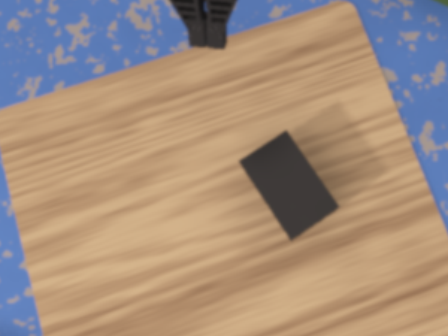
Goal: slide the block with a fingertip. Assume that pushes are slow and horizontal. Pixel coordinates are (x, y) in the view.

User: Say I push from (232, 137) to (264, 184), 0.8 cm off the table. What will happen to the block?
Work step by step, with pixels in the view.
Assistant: In the view, it goes mostly down.
The center of mass is at (288, 187).
The push's line passes left of the center of mass.
Pushing down, left of the center of mass, turns it counterclockwise.
Answer: It slides, and turns counterclockwise by about 10° (seen from above).
